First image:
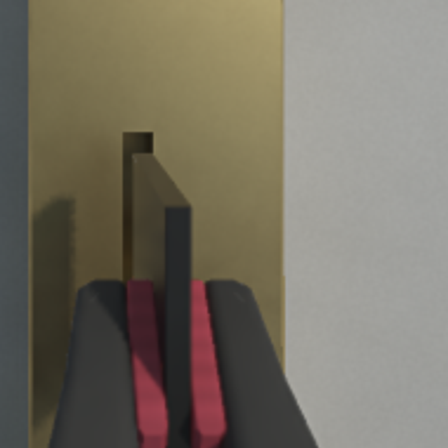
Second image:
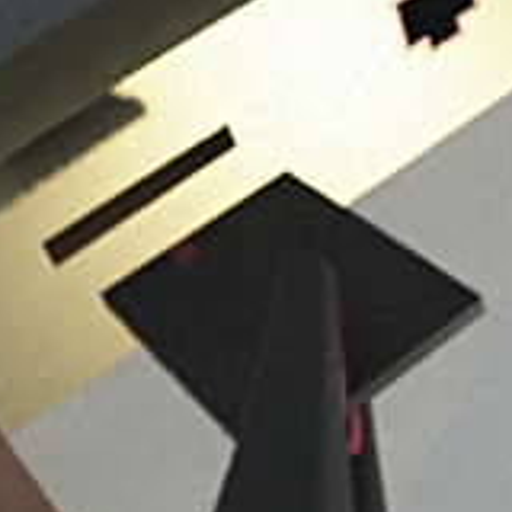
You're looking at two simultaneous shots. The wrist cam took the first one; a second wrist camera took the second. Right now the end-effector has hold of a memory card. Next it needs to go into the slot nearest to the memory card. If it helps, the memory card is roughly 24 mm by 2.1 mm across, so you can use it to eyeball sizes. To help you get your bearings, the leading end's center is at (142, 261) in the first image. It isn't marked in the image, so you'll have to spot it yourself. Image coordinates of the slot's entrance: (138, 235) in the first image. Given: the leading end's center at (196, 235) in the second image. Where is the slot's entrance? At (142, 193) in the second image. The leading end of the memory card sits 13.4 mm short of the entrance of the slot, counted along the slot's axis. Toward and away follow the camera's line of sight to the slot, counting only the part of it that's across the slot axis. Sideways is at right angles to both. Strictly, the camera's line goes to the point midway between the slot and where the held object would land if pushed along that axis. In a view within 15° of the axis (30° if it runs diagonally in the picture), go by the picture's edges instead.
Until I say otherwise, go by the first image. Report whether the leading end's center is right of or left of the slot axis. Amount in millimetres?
0.6 mm left

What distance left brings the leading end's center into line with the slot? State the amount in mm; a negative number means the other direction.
-0.6

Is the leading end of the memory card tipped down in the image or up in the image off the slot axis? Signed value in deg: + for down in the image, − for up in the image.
-0.3

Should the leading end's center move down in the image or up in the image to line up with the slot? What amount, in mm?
0.0 mm
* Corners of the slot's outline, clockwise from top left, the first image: (122, 132), (153, 132), (153, 339), (122, 339)
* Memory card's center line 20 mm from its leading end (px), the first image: (162, 314)
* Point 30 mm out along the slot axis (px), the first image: (164, 302)
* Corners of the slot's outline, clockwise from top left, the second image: (40, 243), (228, 120), (239, 146), (55, 268)
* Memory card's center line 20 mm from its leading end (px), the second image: (301, 321)
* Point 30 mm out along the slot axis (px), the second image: (284, 309)
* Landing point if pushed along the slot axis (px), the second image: (140, 189)
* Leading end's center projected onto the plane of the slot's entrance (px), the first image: (133, 235)
